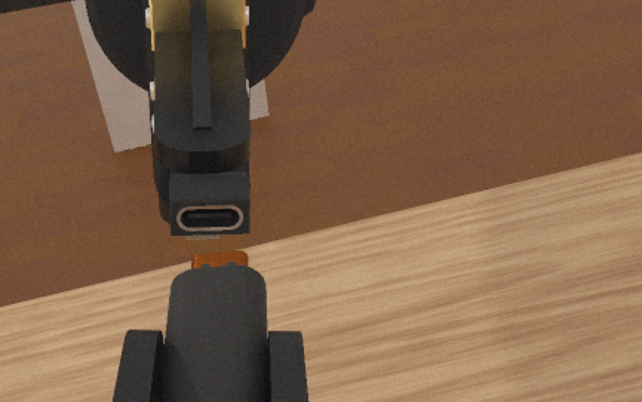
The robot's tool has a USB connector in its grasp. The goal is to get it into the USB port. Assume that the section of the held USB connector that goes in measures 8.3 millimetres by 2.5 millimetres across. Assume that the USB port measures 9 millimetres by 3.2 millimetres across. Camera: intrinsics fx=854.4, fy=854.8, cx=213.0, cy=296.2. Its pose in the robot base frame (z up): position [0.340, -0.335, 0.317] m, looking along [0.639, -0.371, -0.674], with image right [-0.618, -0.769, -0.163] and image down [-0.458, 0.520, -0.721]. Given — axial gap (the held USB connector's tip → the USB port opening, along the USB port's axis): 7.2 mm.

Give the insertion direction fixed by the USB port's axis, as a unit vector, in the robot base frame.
[0.80, -0.58, -0.13]
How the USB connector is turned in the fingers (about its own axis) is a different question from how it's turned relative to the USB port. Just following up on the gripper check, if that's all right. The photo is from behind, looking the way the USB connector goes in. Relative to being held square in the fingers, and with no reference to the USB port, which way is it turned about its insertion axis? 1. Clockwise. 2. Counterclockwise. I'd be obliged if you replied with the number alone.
2
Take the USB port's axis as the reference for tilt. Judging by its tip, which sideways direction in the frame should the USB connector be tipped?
Left
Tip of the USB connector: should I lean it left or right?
Left.
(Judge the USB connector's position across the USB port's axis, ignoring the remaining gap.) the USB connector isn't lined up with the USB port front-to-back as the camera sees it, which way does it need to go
forward, toward the camera
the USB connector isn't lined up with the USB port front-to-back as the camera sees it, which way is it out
back, away from the camera
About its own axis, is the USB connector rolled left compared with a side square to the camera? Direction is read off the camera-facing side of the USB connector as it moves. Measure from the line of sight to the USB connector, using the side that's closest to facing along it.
yes
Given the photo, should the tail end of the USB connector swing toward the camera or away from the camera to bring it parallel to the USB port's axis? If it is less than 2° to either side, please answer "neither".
toward
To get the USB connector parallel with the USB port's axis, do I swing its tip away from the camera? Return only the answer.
yes
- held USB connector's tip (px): [219, 257]
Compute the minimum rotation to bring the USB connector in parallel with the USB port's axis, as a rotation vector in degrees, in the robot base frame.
[3, 4, 4]
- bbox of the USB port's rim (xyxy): [180, 208, 239, 227]
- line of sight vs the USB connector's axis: 38°
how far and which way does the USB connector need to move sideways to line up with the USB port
1.1 mm left
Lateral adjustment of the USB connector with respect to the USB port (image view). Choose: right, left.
Left
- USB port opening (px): [209, 218]
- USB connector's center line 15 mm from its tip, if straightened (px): [223, 318]
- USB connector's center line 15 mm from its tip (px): [216, 326]
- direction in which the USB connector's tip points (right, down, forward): [0.03, -0.65, 0.76]
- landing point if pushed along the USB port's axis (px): [218, 233]
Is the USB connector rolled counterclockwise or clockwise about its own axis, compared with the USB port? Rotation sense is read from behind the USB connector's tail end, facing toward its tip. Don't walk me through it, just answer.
counterclockwise
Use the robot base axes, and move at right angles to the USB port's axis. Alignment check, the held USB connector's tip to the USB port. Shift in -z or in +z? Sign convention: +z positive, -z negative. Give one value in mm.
2.8
